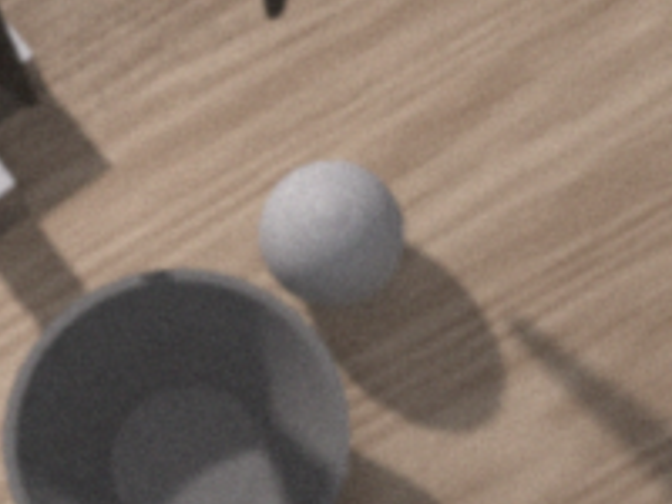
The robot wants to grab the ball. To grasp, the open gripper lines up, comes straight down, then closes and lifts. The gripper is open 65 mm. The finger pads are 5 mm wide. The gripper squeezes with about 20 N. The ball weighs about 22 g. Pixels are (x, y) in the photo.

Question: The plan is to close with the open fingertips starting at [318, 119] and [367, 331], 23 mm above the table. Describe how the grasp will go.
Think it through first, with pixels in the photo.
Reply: Way in: clear.
The fingers overlap it by 19 mm from their tips.
Width at the pads: 39 mm
Once gripped, the pads press on it about 15° from head-on.
Weight: about 22 g
Center of mass: [331, 234], 4 mm horizontally from the middle of where it's gripped
The pads can hold that.
Answer: It's held firmly, and lifts cleanly.
